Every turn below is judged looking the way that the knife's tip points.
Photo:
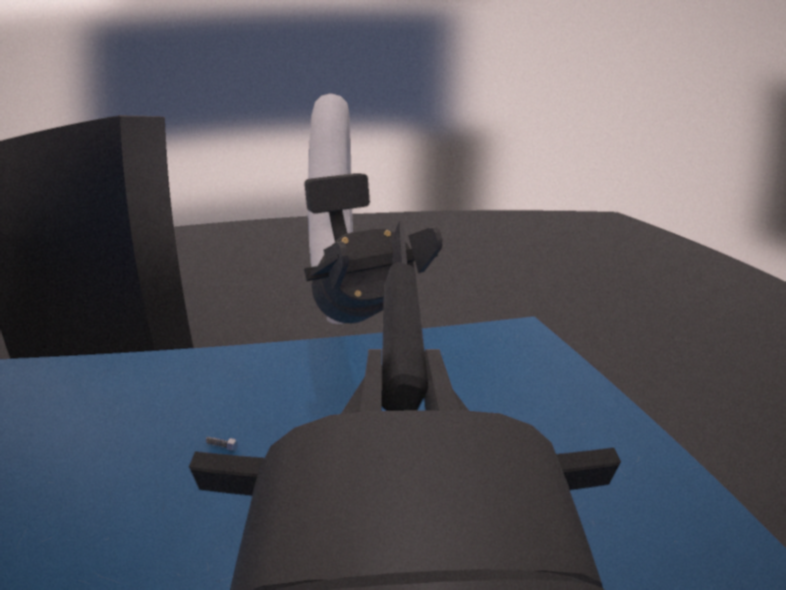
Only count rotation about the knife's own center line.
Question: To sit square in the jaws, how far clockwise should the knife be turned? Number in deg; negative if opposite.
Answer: -18
